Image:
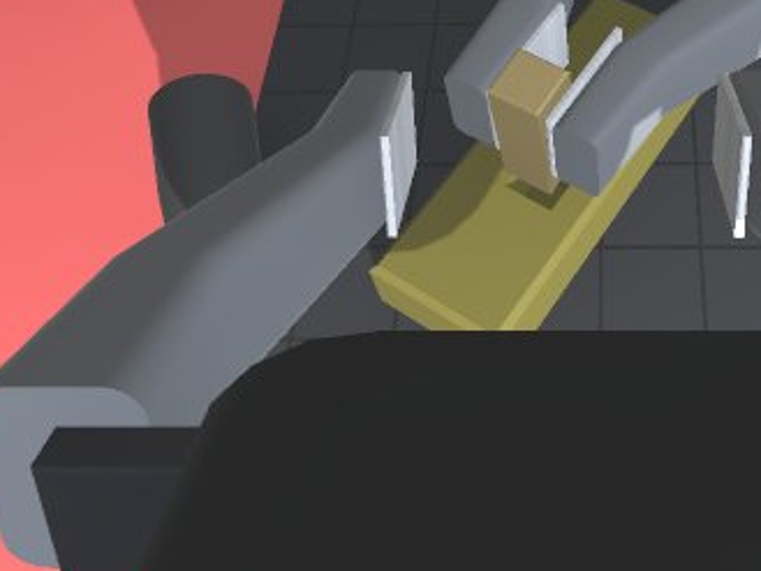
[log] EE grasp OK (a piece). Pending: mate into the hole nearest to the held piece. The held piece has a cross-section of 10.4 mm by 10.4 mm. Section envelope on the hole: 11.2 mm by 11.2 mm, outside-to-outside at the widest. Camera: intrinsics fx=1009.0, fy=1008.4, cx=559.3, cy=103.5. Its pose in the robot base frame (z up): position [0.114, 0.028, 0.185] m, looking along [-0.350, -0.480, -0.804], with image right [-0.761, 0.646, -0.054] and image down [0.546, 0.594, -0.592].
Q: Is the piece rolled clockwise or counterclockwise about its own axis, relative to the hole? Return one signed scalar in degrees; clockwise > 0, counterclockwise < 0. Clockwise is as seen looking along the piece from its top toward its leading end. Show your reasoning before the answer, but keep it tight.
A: Across its leading end, its midline runs from (521, 153) to (562, 174)
Matched to the hole, that would run from (522, 152) to (561, 174)
So it's rolled about 1° counterclockwise
Answer: -1

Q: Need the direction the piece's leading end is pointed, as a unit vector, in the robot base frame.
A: [-0.06, -0.05, -1.00]

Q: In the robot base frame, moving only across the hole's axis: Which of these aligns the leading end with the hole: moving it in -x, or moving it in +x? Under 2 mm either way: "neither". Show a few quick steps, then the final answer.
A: Move right ≈ -0.1 mm, along [-0.83, 0.55, 0.00]
Move away from the camera ≈ 0.3 mm, along [-0.55, -0.83, 0.00]
x: -0.1 × -0.83 + 0.3 × -0.55 = -0.1 mm
Answer: neither

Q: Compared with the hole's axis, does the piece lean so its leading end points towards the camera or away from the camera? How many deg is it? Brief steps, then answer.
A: If it were straight, the piece would be seen about 33° from end-on
It's seen about 29° from end-on
Its top leans 33 - 29 = 4° towards the camera, so its leading end points away from the camera
Answer: Away, 4 deg
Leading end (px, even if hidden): (541, 163)
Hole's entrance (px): (543, 177)
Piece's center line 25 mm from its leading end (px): (530, 95)
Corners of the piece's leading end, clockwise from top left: (534, 135), (574, 155), (549, 192), (508, 171)
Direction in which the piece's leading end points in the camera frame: [0.06, 0.53, 0.85]
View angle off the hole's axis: 32 deg
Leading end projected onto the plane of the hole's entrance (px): (543, 178)
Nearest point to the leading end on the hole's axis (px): (541, 162)
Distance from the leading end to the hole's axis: 0.3 mm
